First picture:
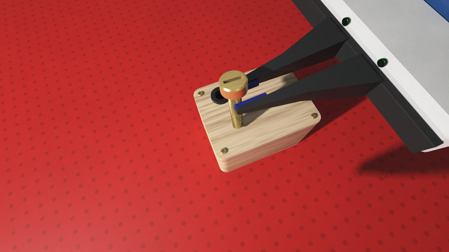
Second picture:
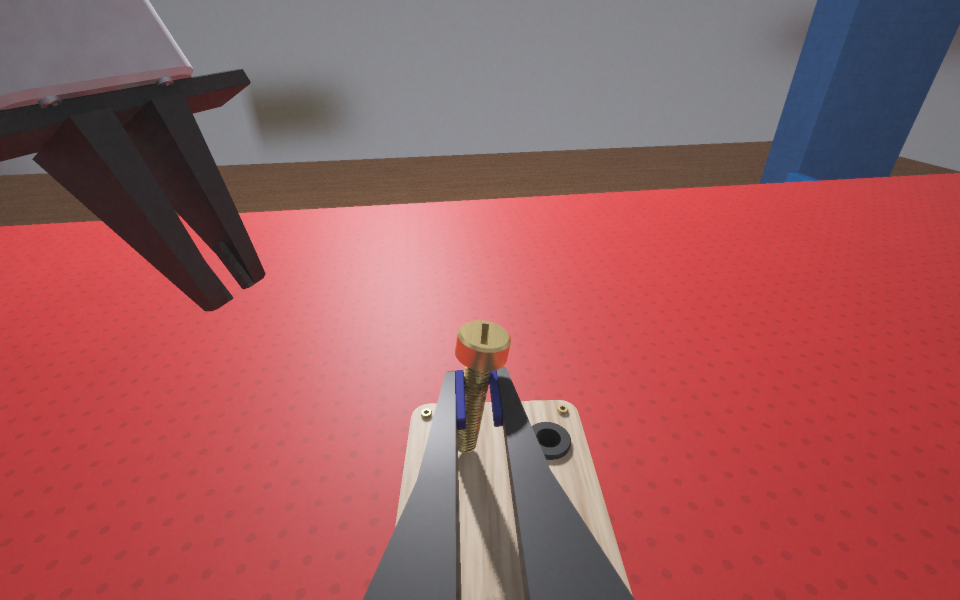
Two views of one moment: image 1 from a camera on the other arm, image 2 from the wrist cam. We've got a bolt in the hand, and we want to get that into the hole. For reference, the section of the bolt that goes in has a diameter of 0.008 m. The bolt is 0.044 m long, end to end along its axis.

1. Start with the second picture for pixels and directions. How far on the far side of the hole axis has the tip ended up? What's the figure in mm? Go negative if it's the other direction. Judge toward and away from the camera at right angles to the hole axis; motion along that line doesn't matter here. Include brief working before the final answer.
The second picture: tip at (464, 444), hole at (548, 437)
The first picture: tip at (237, 124), hole at (220, 94)
Let g be the gap along the axis, d the offset away from the second picture's camera, and s the offset to the right in the second picture
s ≈ -27.7 mm
In the second picture it looks -6.0 mm out along the axis: 0.67 g + 0.73 d + 0.1 s = -6.0
In the first picture it looks 9.9 mm across the axis (right is positive): -0.98 d - 0.17 s = 9.9
Solving: g = 1.0 mm, d = -5.3 mm
So: -5.3

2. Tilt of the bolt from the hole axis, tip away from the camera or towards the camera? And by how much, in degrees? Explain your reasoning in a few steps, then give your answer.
If it were straight, the bolt would be seen about 41° from end-on
It's seen about 42° from end-on
Its top leans 42 - 41 = 1° away from the camera, so its tip points towards the camera
So: towards, 1°

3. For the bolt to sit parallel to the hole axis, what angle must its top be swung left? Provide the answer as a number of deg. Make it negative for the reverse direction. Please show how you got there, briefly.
Tip at (464, 444)
30 mm back along its center line: (477, 373)
If it were straight, that would be at (461, 373)
The difference has a component of 16.0 px right
At about 3.39 px/mm, that's 16.0 / 3.39 = 4.7 mm
Its top leans asin(4.7 / 30) = 9° that way, so its tip points left
So: 9
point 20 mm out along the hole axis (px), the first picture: (218, 78)
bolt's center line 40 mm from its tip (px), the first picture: (233, 85)
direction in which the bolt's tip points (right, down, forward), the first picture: [0.11, 0.52, 0.85]
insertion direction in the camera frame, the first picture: [0.04, 0.39, 0.92]
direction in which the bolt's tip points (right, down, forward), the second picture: [-0.15, 0.86, 0.49]
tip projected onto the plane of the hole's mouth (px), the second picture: (464, 445)
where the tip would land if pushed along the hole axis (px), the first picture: (237, 124)
